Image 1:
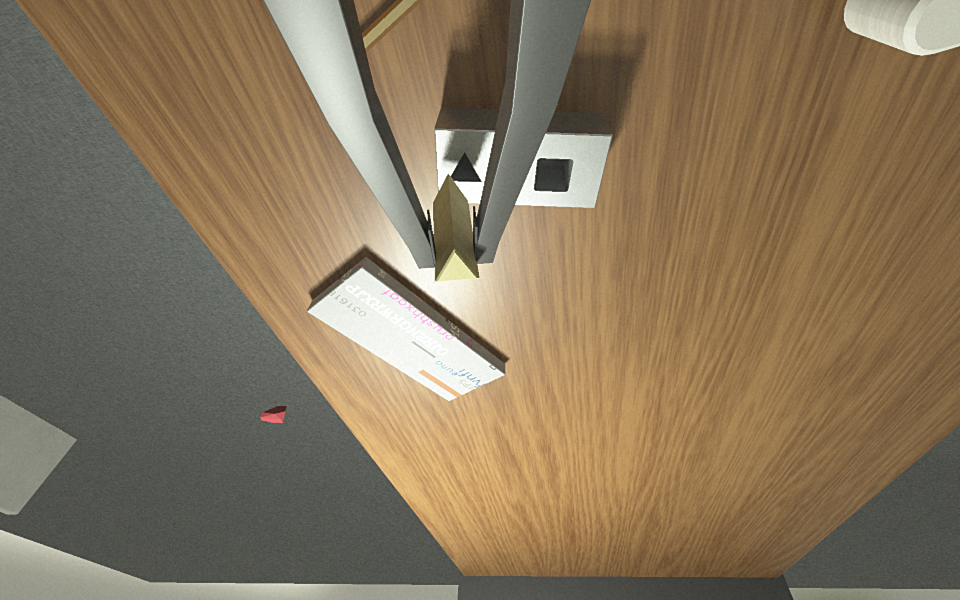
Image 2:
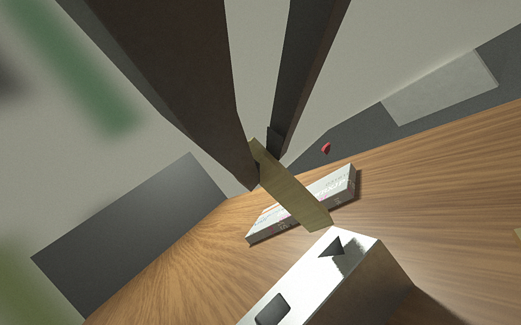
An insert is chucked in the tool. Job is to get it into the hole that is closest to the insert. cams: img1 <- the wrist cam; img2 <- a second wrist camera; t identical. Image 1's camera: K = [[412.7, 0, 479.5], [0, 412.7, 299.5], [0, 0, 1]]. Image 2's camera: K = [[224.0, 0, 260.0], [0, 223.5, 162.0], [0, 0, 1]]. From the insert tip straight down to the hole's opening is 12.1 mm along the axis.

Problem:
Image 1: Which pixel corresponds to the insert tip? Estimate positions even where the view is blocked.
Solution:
(449, 191)
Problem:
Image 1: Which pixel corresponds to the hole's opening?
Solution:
(464, 172)
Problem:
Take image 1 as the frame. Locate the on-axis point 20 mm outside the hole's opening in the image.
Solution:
(462, 190)
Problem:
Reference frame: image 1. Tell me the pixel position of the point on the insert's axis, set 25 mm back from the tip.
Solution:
(451, 216)
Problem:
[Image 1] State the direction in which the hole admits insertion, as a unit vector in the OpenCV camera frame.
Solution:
[0.04, -0.69, 0.72]
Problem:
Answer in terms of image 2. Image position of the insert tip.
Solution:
(324, 222)
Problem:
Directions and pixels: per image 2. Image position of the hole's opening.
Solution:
(333, 248)
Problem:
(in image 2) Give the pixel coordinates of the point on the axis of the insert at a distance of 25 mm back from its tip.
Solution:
(295, 194)
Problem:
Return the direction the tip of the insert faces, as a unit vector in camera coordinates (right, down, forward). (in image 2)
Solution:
[0.71, 0.69, 0.11]
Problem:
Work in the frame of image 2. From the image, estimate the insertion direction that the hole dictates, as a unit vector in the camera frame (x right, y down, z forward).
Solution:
[0.62, 0.79, 0.06]
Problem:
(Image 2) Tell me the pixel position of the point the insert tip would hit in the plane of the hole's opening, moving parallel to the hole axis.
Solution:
(336, 238)
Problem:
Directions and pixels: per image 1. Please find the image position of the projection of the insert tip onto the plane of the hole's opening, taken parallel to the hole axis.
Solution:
(451, 180)
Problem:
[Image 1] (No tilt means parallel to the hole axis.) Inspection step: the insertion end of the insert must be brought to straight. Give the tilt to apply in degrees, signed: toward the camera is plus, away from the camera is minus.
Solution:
2°
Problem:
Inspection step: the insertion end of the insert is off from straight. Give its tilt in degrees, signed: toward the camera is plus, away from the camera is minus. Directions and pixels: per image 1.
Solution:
-2°
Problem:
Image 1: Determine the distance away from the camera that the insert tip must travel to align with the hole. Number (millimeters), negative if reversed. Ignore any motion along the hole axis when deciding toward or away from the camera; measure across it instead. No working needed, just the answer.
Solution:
-6.3
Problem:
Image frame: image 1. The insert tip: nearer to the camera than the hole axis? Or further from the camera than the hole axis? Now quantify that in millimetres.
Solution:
Further, 6.3 mm
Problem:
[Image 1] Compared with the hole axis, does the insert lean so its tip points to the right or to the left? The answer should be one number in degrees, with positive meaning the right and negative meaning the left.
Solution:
-8
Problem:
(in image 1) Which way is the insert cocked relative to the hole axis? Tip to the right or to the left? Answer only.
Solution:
Left
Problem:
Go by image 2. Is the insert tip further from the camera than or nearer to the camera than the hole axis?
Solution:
Further
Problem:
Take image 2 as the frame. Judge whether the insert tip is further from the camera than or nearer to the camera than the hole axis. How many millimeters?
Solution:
Further, 7.0 mm
